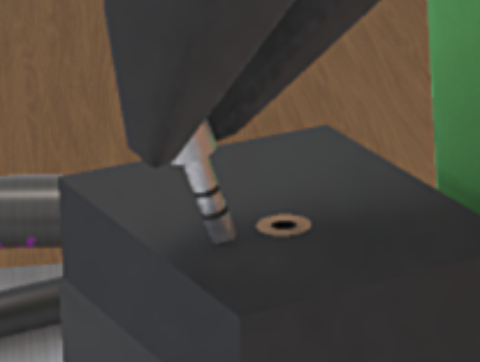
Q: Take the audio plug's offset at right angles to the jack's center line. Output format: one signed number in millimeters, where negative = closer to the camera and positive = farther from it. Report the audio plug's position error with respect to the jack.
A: -6
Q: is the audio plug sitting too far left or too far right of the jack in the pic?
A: too far left
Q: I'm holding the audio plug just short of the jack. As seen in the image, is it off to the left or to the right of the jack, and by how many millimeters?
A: To the left, 8 mm
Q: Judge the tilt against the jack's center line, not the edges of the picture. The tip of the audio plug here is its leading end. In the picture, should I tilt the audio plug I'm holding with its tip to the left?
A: Yes
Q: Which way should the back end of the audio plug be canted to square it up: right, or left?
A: It should be canted right.
